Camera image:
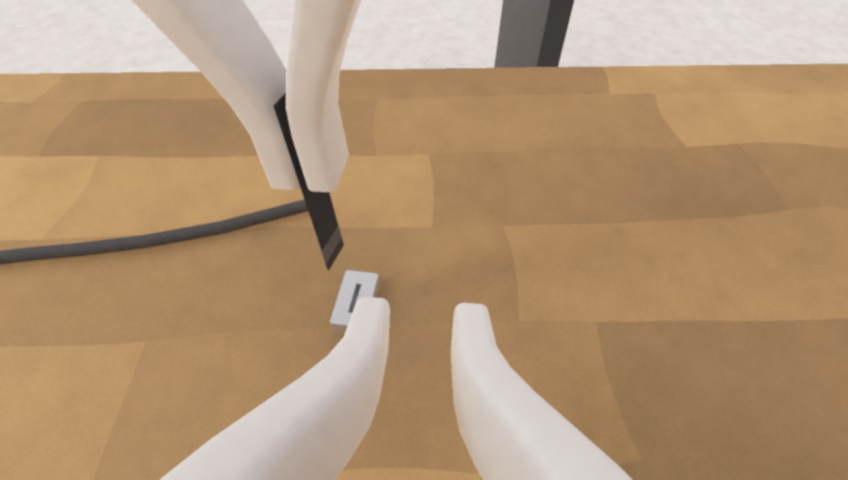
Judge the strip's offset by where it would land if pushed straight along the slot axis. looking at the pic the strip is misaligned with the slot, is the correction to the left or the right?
to the right
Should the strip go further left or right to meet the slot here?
right
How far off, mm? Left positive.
3.4 mm
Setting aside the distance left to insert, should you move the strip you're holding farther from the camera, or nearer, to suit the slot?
Nearer
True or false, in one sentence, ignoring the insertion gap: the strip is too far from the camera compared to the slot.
True, it is too far from the camera.
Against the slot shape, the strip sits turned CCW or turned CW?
CW
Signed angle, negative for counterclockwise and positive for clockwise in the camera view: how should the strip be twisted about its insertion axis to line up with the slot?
-11°
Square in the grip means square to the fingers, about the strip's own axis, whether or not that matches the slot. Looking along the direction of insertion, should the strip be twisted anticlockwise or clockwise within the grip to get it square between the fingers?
anticlockwise
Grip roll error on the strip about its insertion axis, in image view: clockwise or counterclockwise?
clockwise
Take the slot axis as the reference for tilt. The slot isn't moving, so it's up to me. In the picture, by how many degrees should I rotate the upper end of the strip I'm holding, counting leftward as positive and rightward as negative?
-2°
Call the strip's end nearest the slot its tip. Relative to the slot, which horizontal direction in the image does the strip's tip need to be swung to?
Left
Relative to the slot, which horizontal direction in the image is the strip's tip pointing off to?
Right
